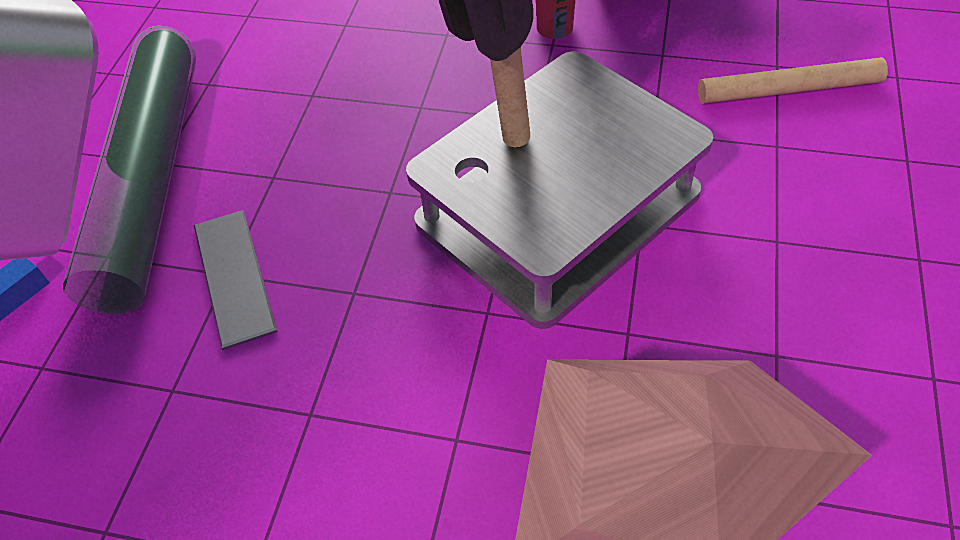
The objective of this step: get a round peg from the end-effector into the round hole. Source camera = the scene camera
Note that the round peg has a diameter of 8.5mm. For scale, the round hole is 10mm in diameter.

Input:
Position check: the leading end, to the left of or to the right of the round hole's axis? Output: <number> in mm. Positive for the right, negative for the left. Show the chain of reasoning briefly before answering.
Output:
Leading end at (516, 136), round hole at (471, 169)
Gap along the axis ≈ 1.4 mm
Pushed straight in, it lands at (516, 139)
Its miss has a component of 46.4 px to the right
Scale that way ≈ 3.36 px/mm
Offset = 46.4 / 3.36 = 13.8 mm
=> +13.8
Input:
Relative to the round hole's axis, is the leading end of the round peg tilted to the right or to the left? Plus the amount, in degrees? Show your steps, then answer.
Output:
Leading end at (516, 136)
20 mm back along its center line: (510, 89)
If it were straight, that would be at (515, 85)
The difference has a component of 5.7 px to the left
At about 3.56 px/mm, that's 5.7 / 3.56 = 1.6 mm
Its upper end leans asin(1.6 / 20) = 5° that way, so its leading end points to the right
=> 5° right
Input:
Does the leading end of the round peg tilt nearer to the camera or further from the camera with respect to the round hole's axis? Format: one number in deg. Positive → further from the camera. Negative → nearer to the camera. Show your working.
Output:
Leading end at (516, 136)
20 mm back along its center line: (510, 89)
If it were straight, that would be at (515, 85)
The difference has a component of 3.5 px nearer to the camera
At about 2.4 px/mm, that's 3.5 / 2.4 = 1.5 mm
Its upper end leans asin(1.5 / 20) = 4° that way, so its leading end points further from the camera
=> +4
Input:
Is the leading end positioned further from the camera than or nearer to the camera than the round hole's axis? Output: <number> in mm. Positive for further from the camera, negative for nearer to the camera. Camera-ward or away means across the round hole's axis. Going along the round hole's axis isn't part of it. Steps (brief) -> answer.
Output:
Leading end at (516, 136), round hole at (471, 169)
Gap along the axis ≈ 1.4 mm
Pushed straight in, it lands at (516, 139)
Its miss has a component of 27.8 px further from the camera
Scale that way ≈ 2.42 px/mm
Offset = 27.8 / 2.42 = 11.5 mm
=> +11.5
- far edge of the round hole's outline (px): (471, 157)
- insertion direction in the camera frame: [0.05, 0.59, 0.80]
